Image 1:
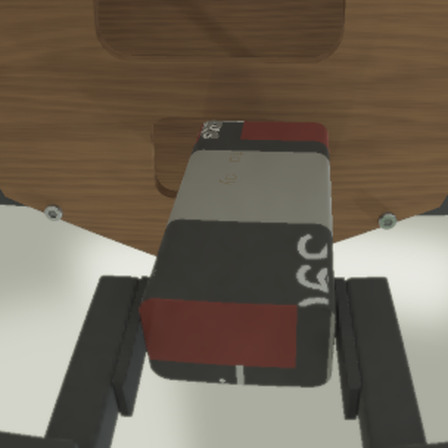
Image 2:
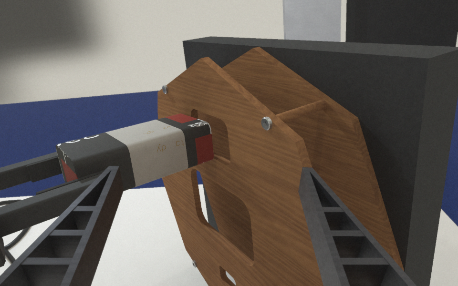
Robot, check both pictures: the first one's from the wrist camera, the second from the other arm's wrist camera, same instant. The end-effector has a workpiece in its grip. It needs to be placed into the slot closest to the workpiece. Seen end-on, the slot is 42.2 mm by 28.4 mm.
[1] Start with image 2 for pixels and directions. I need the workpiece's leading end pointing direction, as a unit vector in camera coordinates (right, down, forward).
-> [0.79, -0.26, 0.55]
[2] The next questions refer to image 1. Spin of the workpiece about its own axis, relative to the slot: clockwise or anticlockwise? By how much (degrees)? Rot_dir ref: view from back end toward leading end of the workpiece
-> anticlockwise, 1°
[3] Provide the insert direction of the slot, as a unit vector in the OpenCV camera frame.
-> [-0.01, -0.37, 0.93]
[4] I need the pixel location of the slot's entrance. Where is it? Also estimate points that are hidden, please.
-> (219, 160)
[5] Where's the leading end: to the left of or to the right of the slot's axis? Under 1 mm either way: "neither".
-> right
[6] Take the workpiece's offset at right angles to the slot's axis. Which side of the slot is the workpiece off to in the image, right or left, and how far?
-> Right, 13.3 mm
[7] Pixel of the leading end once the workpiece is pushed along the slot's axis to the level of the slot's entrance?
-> (264, 153)
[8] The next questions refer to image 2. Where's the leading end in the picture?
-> (195, 135)
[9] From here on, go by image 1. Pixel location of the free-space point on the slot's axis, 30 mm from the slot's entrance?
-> (211, 212)
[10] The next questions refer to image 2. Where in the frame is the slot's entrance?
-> (209, 136)
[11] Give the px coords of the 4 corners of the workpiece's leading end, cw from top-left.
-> (178, 112), (210, 122), (214, 161), (182, 146)
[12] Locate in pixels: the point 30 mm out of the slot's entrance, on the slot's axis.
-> (164, 150)
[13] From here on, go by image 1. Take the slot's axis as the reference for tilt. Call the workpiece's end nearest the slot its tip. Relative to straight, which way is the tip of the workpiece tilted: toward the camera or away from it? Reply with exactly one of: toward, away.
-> toward
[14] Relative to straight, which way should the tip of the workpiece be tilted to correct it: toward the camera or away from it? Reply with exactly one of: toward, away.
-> away
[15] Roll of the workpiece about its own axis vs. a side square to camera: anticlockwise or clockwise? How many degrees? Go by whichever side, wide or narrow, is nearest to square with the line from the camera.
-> anticlockwise, 8°
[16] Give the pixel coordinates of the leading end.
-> (263, 157)
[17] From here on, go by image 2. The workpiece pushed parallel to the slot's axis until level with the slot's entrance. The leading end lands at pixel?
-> (199, 134)
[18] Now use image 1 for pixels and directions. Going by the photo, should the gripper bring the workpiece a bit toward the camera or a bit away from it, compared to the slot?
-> A bit away from the camera, 3.8 mm.
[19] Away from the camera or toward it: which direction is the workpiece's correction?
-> Away from the camera.
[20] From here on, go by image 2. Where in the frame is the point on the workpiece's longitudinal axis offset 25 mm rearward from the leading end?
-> (160, 146)
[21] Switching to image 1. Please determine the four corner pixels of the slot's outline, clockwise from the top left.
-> (149, 116), (289, 119), (287, 200), (155, 197)
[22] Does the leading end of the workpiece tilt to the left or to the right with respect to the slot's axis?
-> right
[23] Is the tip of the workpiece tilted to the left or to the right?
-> The tip is tilted to the right.
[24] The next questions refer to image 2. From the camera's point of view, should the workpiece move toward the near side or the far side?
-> Toward the near side.
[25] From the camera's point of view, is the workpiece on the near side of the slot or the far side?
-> The far side.
